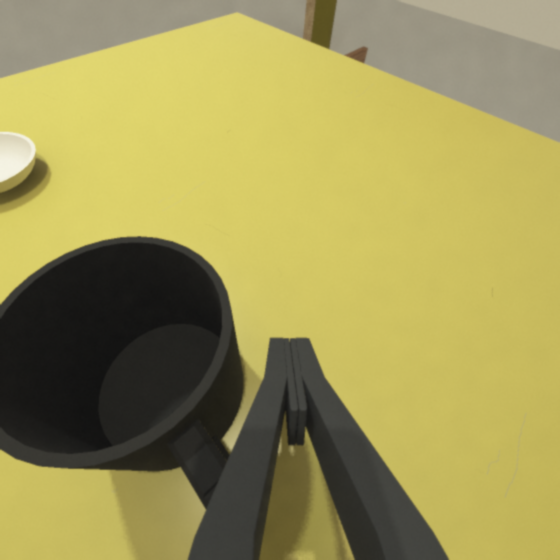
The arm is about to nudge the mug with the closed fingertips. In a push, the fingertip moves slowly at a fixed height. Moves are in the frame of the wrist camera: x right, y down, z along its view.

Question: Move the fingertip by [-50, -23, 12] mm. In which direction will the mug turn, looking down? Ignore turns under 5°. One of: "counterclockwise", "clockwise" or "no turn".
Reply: counterclockwise

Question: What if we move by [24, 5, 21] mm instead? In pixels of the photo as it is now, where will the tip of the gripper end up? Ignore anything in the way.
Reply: [336, 352]

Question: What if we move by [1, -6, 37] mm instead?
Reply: [288, 323]

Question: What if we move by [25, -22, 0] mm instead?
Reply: [348, 299]

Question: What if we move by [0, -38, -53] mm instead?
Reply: [295, 243]
